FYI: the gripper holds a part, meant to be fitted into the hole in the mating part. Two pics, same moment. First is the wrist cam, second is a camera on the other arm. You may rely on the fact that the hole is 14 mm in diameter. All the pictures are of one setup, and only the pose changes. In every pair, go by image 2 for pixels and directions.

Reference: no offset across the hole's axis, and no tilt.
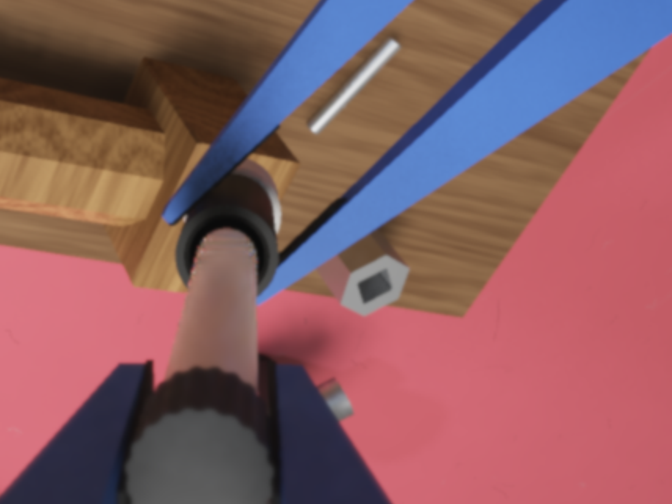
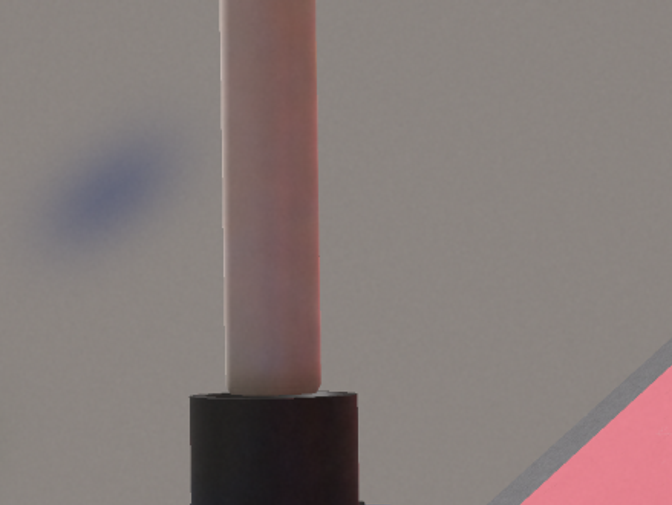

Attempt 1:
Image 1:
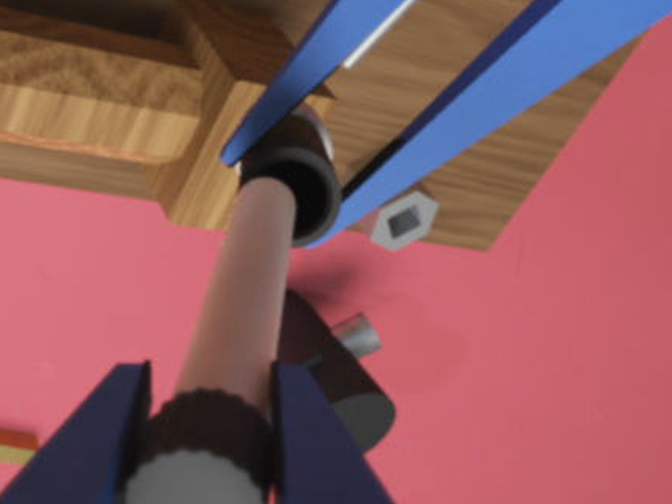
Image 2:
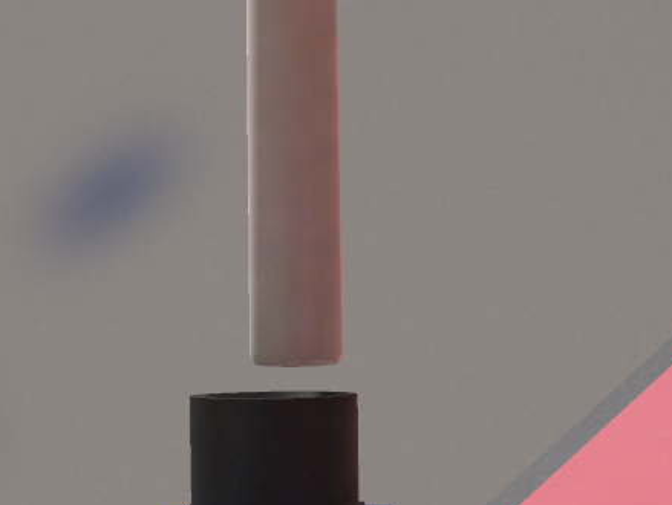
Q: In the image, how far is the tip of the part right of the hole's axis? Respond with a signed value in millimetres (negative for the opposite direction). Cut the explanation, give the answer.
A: +2.7
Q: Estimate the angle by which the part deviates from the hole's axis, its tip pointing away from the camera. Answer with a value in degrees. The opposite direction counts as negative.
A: -6
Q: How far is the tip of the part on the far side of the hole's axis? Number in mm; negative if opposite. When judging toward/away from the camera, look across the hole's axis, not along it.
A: +3.5
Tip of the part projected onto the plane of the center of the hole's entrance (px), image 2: x=296, y=393
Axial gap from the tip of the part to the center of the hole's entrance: 3.5 mm

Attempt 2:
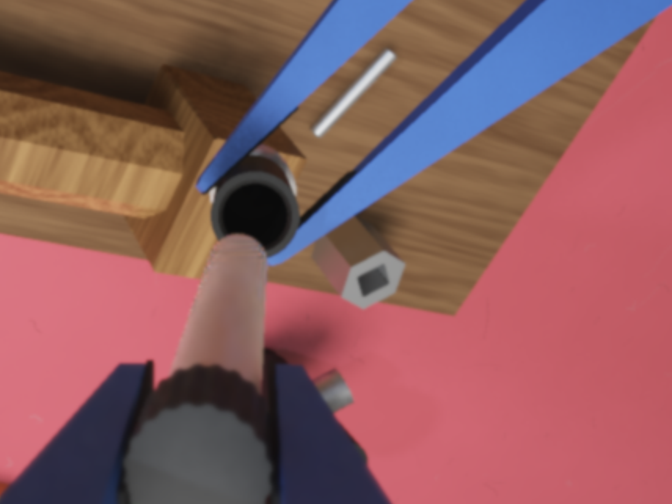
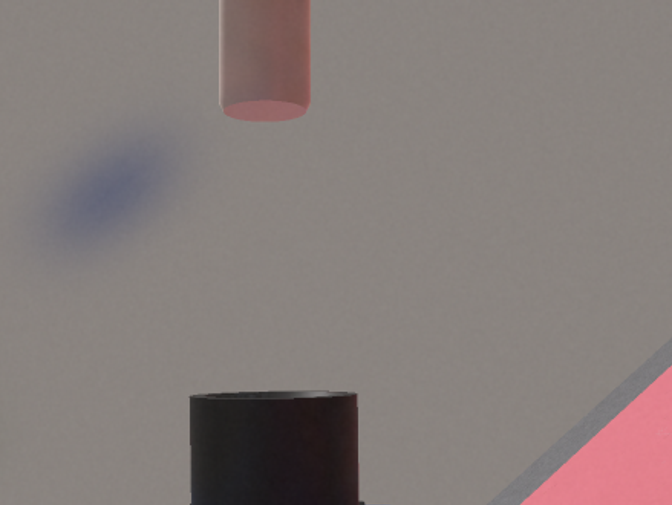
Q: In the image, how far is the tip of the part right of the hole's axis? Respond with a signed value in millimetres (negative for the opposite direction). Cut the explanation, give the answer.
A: -0.5
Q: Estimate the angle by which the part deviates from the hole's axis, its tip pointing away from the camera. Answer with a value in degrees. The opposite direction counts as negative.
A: -2
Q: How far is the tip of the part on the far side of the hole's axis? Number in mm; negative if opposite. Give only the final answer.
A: +5.4
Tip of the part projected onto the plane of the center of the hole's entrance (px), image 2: x=269, y=392
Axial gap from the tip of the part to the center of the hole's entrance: 33.2 mm
